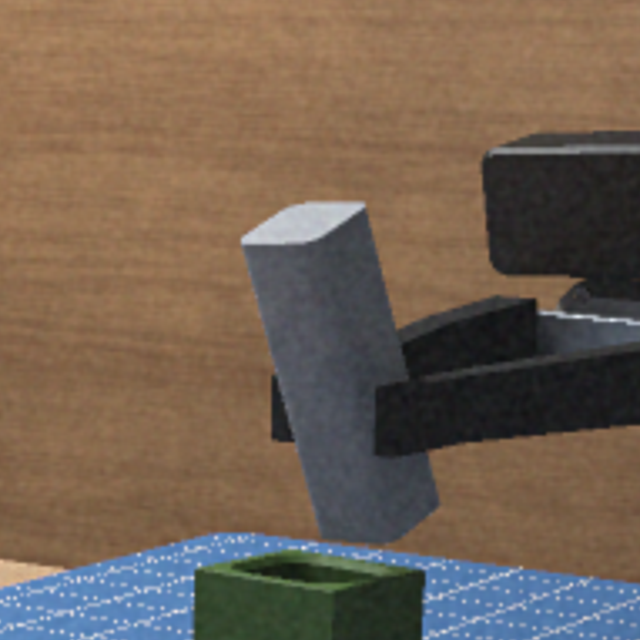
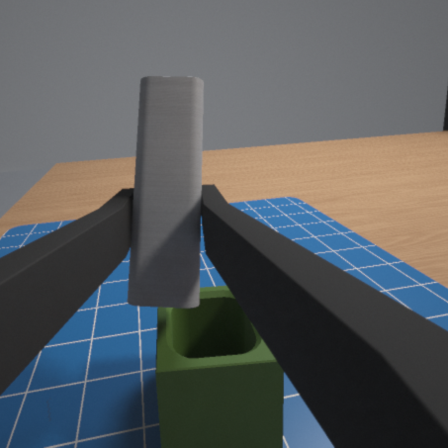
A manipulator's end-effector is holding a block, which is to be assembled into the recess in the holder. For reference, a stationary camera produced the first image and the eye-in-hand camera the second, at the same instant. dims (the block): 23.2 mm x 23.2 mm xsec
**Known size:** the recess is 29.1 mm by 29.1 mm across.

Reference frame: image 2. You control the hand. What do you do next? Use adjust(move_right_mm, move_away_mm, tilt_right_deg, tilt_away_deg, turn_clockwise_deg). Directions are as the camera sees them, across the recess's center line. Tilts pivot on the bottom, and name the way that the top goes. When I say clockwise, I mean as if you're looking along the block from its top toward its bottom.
adjust(15.9, 4.7, -5, -22, -4)

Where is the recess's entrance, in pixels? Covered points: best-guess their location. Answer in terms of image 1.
(310, 568)

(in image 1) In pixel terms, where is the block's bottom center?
(380, 519)

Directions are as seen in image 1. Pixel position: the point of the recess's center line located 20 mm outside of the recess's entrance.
(314, 486)

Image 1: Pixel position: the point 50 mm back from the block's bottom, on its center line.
(329, 326)

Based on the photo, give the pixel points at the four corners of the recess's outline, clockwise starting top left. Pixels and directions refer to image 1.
(225, 567), (294, 553), (395, 569), (327, 584)

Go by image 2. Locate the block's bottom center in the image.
(164, 297)

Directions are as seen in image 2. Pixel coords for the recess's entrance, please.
(210, 319)

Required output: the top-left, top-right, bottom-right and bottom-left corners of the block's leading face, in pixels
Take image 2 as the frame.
(136, 287), (197, 290), (199, 308), (124, 305)

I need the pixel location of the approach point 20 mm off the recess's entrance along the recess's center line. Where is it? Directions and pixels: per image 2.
(209, 269)

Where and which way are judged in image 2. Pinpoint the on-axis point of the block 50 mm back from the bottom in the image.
(170, 154)

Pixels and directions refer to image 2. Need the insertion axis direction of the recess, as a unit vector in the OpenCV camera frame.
[0.05, 0.98, 0.19]

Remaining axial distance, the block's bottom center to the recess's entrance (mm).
13 mm

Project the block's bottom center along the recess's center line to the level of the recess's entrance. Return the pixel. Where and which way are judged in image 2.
(167, 331)

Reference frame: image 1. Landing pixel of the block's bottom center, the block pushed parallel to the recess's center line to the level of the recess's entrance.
(377, 575)
